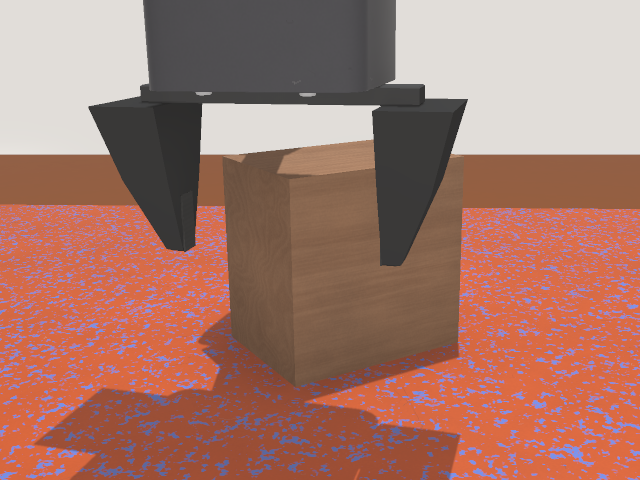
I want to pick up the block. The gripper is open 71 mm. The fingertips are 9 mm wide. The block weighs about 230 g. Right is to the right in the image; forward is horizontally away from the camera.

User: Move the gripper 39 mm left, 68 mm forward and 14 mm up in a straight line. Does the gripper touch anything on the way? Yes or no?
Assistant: Yes
